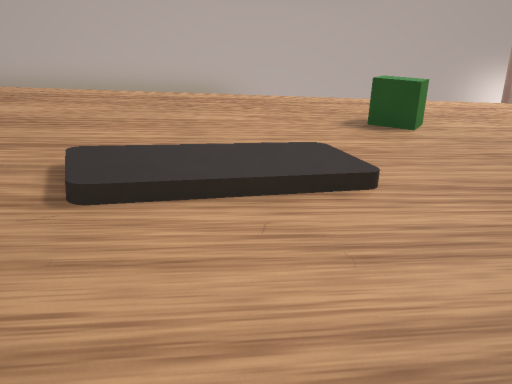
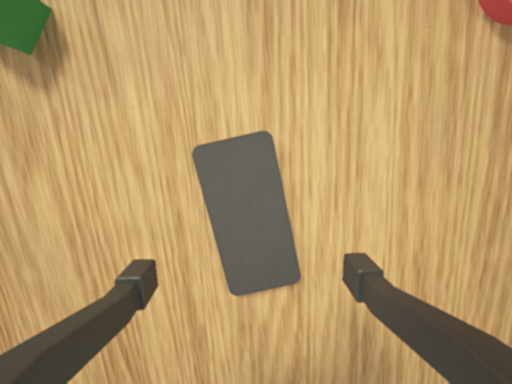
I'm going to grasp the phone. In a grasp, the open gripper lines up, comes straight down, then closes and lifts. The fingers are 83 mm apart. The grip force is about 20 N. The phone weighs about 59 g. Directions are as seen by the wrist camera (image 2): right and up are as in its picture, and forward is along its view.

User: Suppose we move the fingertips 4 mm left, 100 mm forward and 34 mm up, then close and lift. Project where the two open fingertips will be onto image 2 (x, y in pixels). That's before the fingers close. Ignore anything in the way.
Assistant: (198, 194) and (297, 192)

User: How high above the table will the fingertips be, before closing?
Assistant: 5 mm

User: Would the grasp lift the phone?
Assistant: Yes

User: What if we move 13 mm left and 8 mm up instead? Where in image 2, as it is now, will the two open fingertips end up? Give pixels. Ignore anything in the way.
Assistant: (129, 256) and (314, 250)

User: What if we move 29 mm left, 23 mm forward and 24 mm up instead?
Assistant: (119, 215) and (274, 211)

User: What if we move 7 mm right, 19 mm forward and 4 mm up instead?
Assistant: (185, 253) and (343, 248)

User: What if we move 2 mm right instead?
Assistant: (161, 273) and (346, 267)
